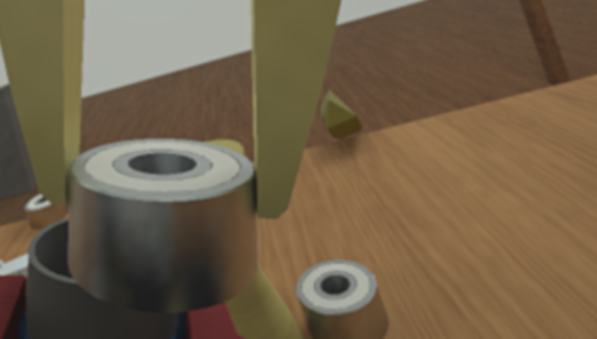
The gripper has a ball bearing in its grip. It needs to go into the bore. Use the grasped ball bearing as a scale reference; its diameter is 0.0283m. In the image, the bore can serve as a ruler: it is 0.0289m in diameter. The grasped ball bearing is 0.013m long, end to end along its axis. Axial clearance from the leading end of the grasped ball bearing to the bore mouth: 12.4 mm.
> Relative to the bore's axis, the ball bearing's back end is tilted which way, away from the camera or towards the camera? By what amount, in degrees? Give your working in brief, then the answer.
If it were straight, the ball bearing would be seen about 65° from end-on
It's seen about 65° from end-on
Its back end leans 65 - 65 = 0°
Answer: 0 degrees
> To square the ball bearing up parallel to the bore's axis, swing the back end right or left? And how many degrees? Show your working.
Leading end at [162, 254]
10 mm back along its center line: [162, 185]
If it were straight, that would be at [162, 185]
The difference has a component of 0.0 px left
At about 6.47 px/mm, that's 0.0 / 6.47 = 0.0 mm
Its back end leans asin(0.0 / 10) = 0° that way
Answer: 0 degrees
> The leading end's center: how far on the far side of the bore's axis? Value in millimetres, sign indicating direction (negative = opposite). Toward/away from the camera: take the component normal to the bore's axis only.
-31.4
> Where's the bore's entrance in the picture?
[103, 242]
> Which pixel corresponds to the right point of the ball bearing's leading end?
[254, 253]
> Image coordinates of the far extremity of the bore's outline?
[106, 214]
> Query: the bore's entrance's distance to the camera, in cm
12.0 cm
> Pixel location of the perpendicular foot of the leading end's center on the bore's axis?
[104, 181]
